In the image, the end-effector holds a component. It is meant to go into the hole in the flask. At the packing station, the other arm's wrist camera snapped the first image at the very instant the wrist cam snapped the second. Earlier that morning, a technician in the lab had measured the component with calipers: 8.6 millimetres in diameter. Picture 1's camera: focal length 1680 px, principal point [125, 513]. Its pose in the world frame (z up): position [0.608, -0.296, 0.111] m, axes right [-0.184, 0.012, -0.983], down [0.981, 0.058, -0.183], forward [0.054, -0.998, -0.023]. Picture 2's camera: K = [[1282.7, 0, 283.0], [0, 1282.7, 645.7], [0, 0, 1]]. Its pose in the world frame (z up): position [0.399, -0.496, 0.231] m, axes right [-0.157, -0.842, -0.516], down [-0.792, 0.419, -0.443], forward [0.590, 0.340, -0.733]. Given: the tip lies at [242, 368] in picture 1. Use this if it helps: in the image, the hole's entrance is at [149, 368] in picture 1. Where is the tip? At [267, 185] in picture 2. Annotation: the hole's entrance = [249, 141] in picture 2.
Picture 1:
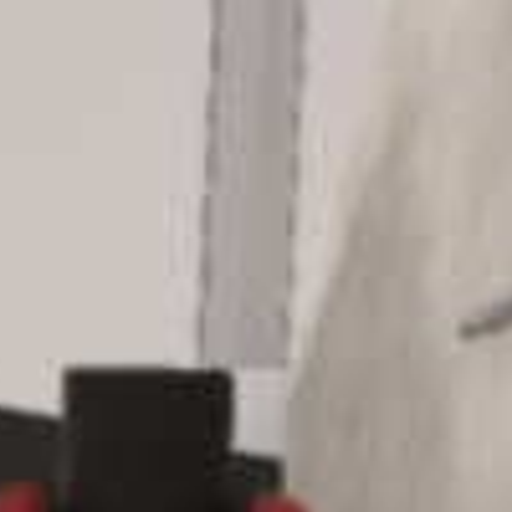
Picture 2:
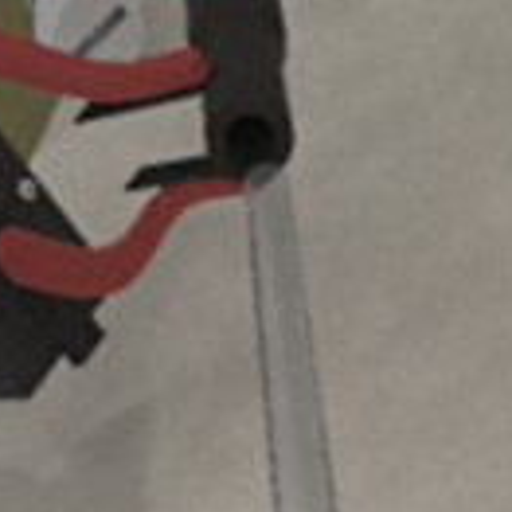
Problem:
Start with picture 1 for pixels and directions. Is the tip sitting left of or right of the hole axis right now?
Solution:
right
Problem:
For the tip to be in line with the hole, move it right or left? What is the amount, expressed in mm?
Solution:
8.5 mm left
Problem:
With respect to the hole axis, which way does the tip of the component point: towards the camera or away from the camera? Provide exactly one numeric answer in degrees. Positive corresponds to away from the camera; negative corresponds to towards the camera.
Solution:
1.1
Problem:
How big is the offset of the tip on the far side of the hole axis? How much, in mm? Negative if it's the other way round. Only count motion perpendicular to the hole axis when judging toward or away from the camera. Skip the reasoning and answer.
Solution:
-1.4
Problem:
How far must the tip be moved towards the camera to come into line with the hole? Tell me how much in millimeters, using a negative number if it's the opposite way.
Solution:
-1.4
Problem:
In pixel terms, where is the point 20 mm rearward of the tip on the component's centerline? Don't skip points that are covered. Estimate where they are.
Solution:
[252, 146]
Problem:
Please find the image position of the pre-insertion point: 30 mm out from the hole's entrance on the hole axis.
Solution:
[158, 40]
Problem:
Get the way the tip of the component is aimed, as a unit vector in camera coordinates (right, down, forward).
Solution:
[-0.04, 1.00, 0.08]
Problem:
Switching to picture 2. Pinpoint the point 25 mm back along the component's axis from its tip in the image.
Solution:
[276, 258]
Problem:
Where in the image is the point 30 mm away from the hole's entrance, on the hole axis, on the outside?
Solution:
[260, 224]
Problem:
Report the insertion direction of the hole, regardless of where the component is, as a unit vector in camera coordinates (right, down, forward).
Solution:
[-0.07, -0.71, 0.70]
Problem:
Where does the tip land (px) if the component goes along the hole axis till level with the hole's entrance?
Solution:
[267, 185]
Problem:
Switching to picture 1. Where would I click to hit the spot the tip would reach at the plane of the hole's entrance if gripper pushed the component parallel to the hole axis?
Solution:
[242, 370]
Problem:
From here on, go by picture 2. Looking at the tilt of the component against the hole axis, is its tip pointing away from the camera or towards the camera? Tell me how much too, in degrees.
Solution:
1.3° towards
